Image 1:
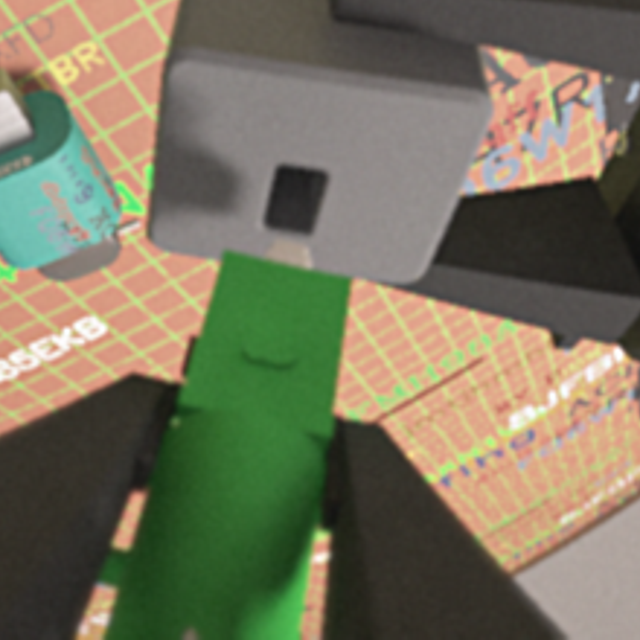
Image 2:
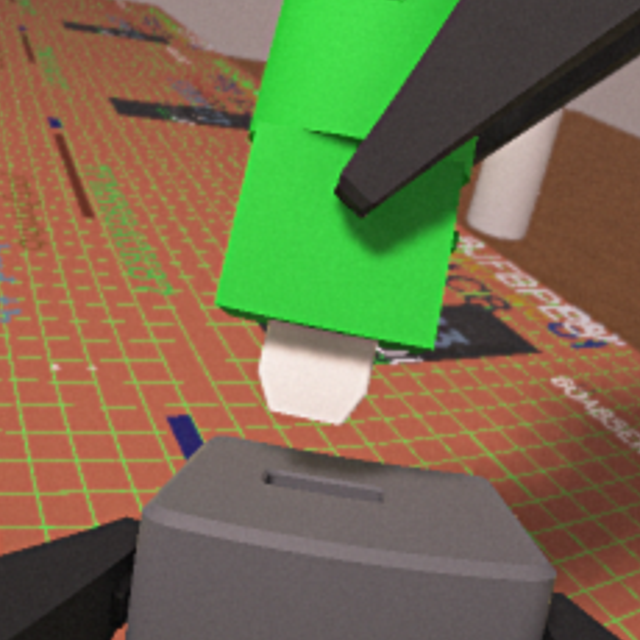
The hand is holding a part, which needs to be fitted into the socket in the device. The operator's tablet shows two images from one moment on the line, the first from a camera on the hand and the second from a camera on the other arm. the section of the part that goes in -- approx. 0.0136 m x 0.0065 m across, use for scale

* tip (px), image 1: (286, 262)
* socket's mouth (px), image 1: (293, 202)
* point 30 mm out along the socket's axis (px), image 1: (285, 378)
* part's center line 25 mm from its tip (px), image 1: (254, 408)
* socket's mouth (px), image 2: (324, 485)
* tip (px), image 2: (305, 417)
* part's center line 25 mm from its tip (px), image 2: (345, 225)
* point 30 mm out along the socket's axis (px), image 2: (364, 253)
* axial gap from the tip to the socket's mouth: 8.4 mm
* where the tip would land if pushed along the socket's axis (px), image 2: (294, 480)
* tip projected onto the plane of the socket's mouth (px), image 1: (288, 218)

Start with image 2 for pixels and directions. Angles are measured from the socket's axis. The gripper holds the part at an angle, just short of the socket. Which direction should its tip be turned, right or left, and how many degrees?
Right, 2 degrees

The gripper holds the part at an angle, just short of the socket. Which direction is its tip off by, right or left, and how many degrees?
Left, 2 degrees

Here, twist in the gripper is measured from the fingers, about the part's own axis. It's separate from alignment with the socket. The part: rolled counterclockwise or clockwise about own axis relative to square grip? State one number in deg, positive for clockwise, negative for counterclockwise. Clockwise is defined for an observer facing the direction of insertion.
1

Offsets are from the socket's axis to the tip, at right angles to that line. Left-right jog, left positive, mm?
-3.8 mm

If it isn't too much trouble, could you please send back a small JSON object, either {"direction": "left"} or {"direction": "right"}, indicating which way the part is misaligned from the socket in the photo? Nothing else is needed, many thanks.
{"direction": "left"}

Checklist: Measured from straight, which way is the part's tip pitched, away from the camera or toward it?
The tip is pitched 7° toward the camera.

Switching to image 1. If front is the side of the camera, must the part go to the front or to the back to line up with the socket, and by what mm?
To the front, 3.7 mm.

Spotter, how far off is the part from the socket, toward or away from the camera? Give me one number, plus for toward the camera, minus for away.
-3.7 mm
